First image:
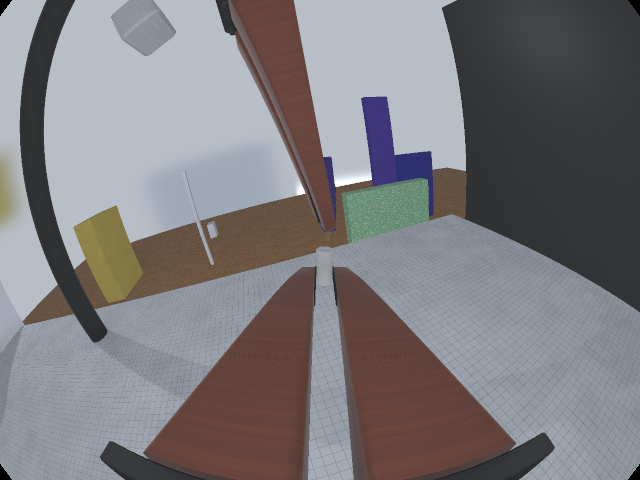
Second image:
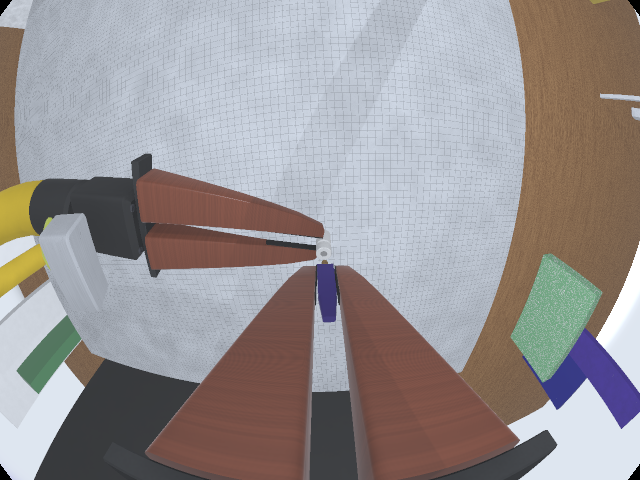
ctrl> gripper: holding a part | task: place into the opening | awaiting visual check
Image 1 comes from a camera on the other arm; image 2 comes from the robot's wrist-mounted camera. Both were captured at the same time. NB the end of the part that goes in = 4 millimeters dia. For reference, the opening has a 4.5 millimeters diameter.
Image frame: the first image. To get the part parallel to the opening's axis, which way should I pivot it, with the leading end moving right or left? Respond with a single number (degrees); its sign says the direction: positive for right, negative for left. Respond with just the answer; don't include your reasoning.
-3
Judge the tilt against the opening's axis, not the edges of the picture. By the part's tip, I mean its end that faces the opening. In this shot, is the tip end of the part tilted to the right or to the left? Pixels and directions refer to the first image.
It's tilted to the right.
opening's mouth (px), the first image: (324, 249)
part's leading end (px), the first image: (328, 239)
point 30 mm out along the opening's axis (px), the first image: (326, 199)
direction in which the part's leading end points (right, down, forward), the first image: [0.03, 0.94, 0.34]
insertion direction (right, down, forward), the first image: [-0.03, 0.93, 0.36]
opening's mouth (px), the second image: (323, 254)
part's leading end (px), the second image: (324, 262)
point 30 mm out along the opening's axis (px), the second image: (324, 286)
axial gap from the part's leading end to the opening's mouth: 6 mm
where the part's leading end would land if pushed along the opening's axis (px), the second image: (324, 256)
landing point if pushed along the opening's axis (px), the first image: (327, 248)
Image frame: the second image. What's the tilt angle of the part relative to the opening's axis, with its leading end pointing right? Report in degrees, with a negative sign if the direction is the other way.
-2
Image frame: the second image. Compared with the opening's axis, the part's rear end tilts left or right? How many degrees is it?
2° right
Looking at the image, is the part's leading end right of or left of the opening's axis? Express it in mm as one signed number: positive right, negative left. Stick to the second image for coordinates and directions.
0
